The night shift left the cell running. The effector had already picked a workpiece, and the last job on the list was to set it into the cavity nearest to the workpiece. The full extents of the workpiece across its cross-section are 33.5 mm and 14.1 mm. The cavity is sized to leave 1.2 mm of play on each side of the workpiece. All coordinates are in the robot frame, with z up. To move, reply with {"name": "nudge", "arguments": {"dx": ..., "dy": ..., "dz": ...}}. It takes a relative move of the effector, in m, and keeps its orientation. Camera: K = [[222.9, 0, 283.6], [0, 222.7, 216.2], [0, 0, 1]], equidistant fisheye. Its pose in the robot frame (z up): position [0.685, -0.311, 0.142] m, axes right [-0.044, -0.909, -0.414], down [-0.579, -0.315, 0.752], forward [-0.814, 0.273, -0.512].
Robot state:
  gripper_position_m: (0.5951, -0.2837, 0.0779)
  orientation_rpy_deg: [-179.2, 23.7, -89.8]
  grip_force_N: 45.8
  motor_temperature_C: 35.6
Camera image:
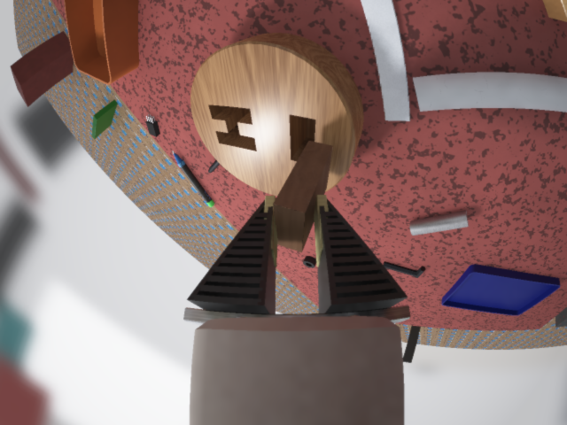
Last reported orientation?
[-179.2, 23.7, -89.8]
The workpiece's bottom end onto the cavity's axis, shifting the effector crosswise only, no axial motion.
{"name": "nudge", "arguments": {"dx": 0.0090, "dy": 0.0141, "dz": 0.0000}}
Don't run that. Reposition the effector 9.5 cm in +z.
{"name": "nudge", "arguments": {"dx": 0.0000, "dy": 0.0000, "dz": 0.0950}}
